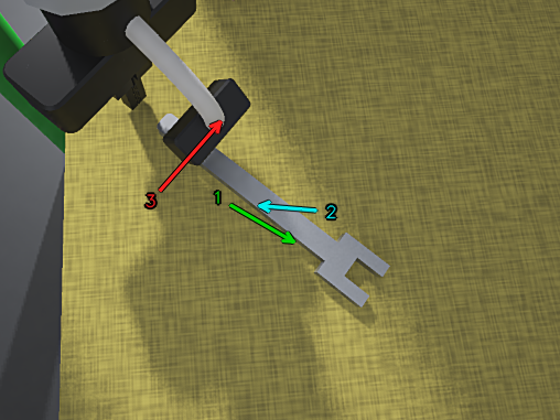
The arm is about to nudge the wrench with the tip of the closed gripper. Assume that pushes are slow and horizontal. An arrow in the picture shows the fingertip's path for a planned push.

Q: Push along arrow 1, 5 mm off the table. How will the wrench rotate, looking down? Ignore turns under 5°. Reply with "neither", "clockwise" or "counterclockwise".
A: neither
